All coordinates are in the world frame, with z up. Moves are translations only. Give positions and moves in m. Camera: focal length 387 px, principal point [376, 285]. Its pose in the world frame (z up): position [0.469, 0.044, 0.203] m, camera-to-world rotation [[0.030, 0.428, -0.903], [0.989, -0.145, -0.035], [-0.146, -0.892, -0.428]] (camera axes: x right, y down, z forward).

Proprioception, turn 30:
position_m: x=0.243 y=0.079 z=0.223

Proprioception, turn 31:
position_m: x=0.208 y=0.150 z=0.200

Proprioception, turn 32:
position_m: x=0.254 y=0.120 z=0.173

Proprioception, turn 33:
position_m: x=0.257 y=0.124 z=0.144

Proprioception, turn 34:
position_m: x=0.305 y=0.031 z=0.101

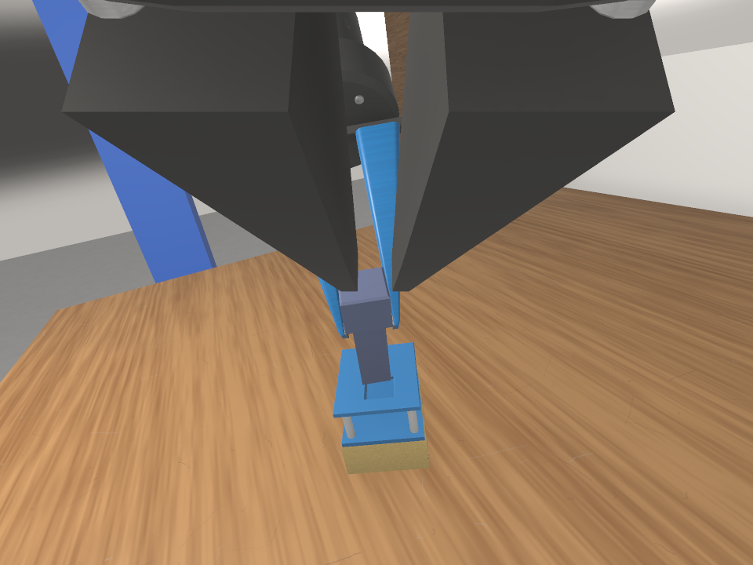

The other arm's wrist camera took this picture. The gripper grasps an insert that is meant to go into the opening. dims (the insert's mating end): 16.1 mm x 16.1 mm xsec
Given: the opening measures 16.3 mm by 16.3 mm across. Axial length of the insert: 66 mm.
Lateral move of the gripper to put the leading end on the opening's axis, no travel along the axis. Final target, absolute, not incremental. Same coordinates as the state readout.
x=0.305 y=0.032 z=0.101
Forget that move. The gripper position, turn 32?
x=0.254 y=0.120 z=0.173
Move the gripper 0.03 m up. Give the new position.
x=0.305 y=0.031 z=0.131
